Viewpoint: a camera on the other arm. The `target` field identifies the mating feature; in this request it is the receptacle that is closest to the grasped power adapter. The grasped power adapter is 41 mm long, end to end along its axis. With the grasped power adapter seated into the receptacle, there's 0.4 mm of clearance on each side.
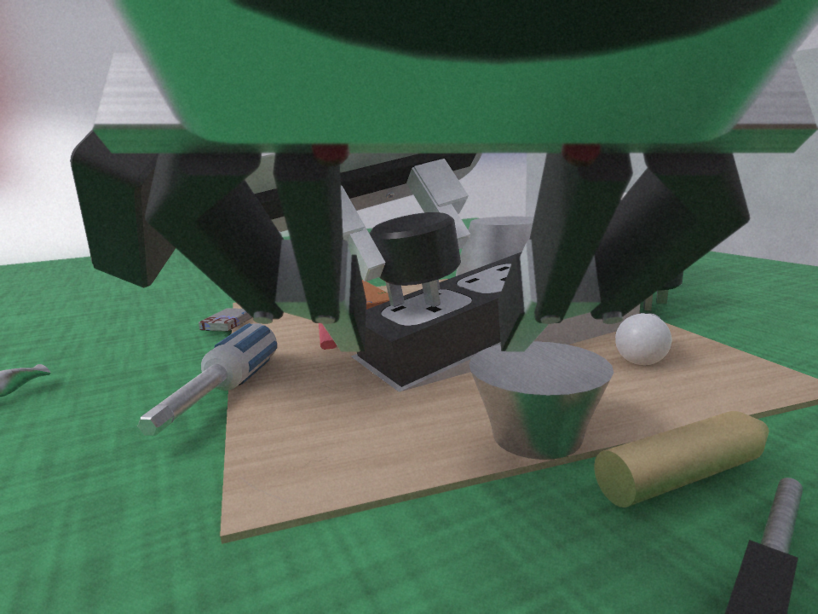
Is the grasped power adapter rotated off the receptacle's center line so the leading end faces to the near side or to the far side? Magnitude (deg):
0 degrees
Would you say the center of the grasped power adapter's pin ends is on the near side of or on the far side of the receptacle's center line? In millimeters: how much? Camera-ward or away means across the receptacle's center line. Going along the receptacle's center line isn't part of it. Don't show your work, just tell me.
0.2 mm to the near side
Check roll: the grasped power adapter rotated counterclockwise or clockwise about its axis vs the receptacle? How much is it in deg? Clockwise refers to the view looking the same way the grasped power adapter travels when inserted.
0 degrees
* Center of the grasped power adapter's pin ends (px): (425, 301)
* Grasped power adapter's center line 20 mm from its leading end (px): (418, 263)
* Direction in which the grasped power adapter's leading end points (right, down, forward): [0.18, 0.91, 0.37]
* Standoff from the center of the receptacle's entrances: 2.4 mm
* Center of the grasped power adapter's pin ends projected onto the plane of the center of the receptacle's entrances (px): (426, 305)
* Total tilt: 0 degrees
